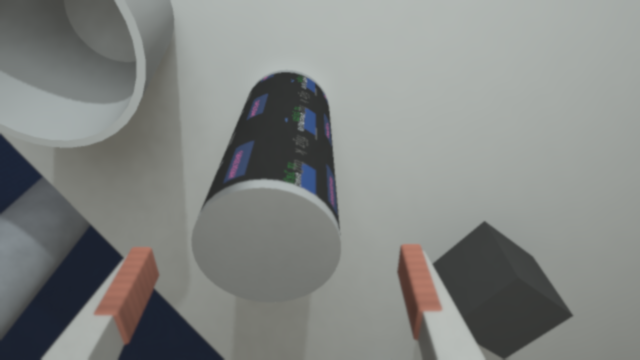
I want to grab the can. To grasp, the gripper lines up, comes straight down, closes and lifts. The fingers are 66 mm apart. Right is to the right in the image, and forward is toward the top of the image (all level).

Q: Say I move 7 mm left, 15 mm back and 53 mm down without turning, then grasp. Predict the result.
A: It's held firmly, and lifts cleanly.

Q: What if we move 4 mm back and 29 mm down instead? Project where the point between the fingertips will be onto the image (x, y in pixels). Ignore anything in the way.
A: [285, 211]

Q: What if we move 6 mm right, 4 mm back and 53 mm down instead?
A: [303, 174]
